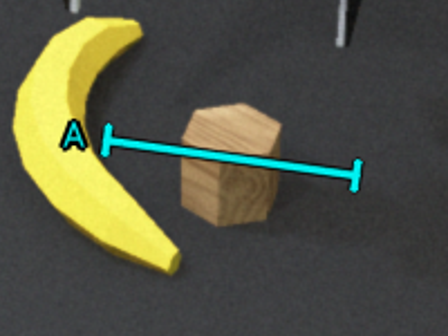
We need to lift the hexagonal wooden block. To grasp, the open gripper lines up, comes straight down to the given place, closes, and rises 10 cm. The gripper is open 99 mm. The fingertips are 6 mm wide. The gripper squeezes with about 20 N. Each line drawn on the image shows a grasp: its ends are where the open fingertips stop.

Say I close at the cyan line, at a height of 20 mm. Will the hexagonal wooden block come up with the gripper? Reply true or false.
true
